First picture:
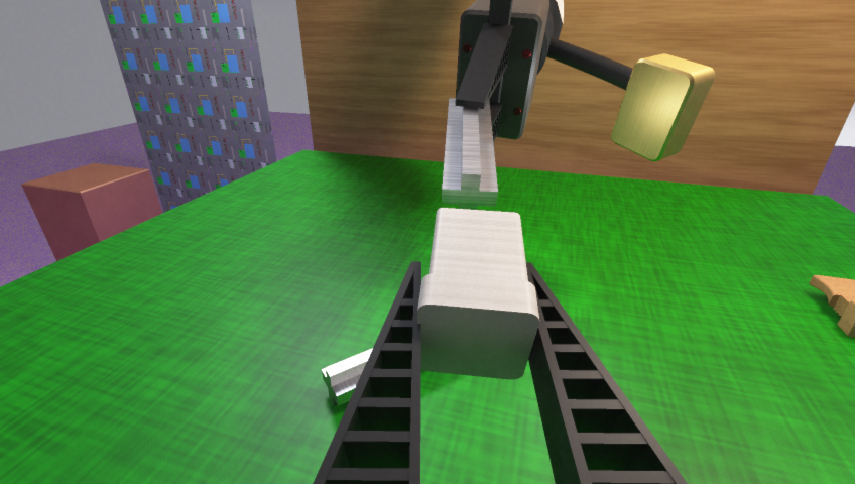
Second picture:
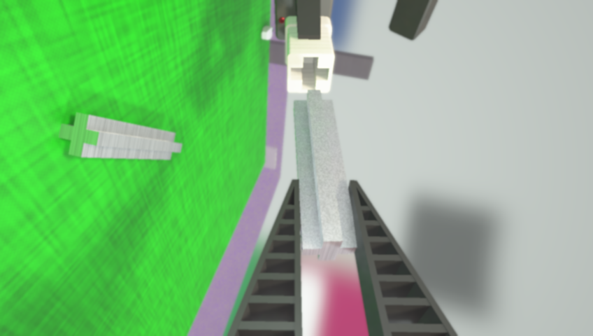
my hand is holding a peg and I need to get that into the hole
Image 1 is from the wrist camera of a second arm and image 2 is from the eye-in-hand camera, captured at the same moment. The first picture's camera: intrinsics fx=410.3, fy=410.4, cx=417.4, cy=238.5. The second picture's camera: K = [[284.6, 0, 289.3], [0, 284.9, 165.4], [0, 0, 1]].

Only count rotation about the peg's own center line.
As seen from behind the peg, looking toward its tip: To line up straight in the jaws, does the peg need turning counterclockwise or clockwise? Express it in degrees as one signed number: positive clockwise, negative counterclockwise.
0

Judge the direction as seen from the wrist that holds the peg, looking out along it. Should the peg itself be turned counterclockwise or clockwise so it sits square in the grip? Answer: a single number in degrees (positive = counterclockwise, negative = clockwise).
0

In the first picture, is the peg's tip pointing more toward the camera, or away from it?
toward

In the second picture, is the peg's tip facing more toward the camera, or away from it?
away
